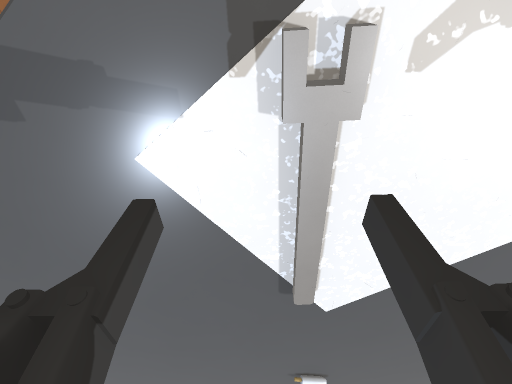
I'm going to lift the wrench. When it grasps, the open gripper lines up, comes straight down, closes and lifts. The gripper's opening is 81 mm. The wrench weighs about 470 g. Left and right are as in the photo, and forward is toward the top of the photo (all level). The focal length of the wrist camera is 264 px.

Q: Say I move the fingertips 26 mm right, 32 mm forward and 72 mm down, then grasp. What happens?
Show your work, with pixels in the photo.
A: Open fingertips: (233, 80) and (384, 75)
Their height above the table: 4 mm
Way in: clear.
The fingers overlap it by 7 mm from their tips.
Width at the pads: 43 mm
Once gripped, the pads press on it head-on.
Weight: about 470 g
Center of mass: (311, 200), 82 mm horizontally from the middle of where it's gripped
That's more twist than the pads can resist.
Answer: It swings in the fingers, since they grip too far from its center of mass.
